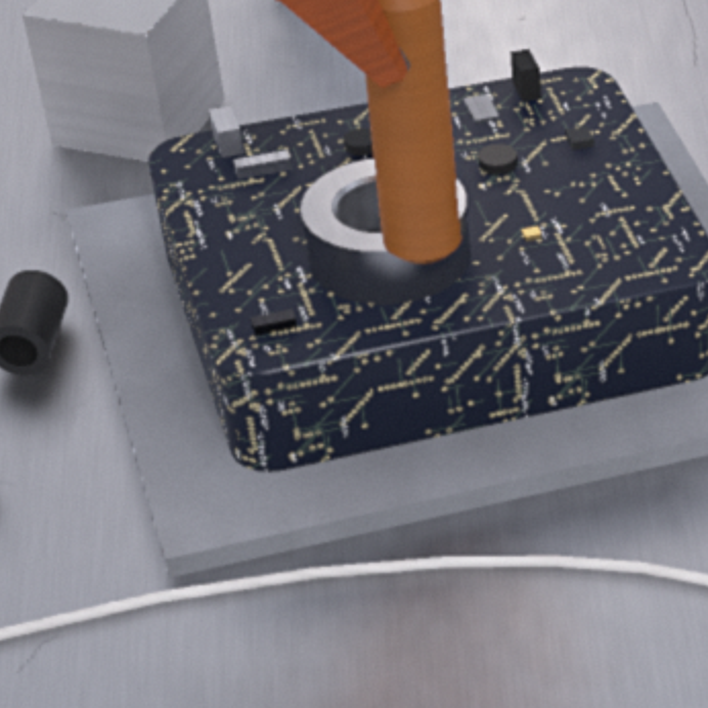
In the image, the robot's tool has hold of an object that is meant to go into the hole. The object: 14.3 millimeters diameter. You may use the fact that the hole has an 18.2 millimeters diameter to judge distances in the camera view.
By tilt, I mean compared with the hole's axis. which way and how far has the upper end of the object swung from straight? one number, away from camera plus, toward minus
+3°
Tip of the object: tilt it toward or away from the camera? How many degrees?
Away, 3°
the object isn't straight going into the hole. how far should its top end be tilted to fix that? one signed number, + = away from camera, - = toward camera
-3°
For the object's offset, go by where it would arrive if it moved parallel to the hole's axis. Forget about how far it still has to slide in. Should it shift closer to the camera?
No
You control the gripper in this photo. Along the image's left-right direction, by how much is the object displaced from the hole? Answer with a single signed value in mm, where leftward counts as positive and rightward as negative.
-6.2 mm
